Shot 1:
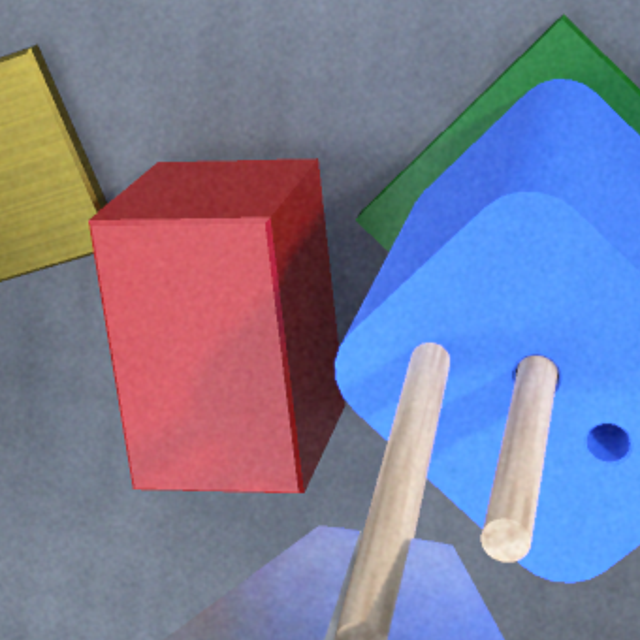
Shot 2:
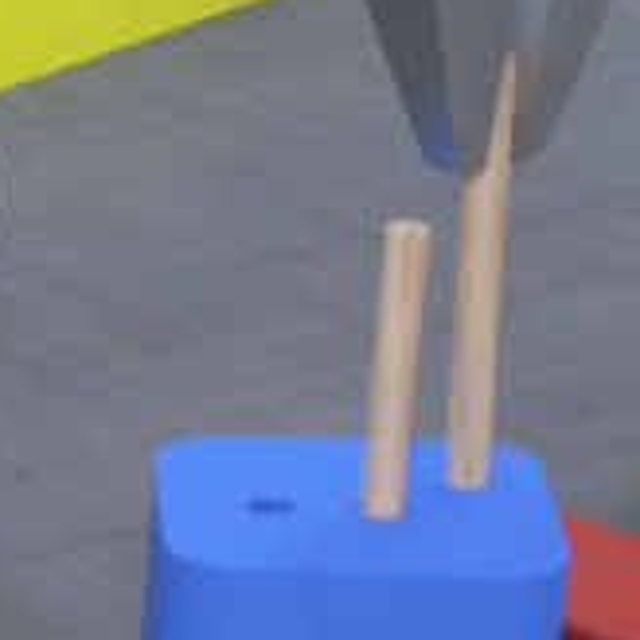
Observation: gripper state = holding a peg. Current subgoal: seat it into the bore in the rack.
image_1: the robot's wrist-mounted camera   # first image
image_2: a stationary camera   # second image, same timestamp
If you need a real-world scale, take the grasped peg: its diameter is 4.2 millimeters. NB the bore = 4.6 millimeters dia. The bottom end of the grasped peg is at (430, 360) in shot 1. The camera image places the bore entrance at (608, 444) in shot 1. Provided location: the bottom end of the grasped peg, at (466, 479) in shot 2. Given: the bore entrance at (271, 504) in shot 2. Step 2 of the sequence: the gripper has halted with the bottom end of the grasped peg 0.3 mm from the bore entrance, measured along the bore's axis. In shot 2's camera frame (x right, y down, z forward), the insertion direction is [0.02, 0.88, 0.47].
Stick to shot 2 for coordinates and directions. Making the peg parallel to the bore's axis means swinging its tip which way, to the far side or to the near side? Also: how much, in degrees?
Near side, 2°
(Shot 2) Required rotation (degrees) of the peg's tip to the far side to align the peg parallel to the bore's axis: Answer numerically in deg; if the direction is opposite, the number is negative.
-2
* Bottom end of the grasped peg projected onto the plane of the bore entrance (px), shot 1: (430, 359)
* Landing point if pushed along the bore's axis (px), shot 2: (466, 482)
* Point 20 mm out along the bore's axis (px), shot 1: (600, 559)
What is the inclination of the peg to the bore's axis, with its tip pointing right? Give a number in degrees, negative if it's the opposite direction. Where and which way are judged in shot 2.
2
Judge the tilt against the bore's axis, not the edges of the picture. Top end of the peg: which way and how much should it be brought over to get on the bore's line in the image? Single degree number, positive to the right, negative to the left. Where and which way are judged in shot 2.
2°
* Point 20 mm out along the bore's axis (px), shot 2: (287, 314)
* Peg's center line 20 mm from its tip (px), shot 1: (406, 463)
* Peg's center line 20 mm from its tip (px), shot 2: (478, 293)
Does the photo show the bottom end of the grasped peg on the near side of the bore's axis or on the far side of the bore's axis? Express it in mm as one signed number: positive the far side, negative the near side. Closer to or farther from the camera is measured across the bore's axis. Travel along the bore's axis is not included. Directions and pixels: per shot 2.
9
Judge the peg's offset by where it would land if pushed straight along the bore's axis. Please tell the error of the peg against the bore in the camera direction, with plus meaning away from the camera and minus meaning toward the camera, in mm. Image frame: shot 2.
+9 mm
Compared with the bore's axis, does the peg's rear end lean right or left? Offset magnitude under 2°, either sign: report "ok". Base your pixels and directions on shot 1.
Right
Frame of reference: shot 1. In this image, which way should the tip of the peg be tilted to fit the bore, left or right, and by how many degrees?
Right, 3 degrees
